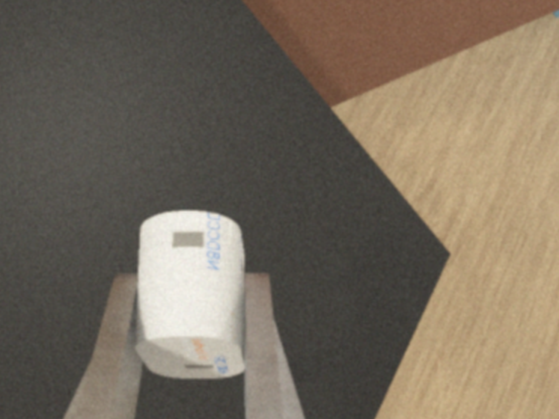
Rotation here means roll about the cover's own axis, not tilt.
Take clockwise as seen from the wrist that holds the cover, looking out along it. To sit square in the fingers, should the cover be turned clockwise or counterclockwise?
Clockwise
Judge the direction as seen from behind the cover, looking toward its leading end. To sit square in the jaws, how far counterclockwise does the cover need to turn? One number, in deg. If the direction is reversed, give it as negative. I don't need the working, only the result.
-4
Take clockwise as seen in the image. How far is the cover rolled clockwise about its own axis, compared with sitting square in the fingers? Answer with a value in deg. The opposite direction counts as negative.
-4
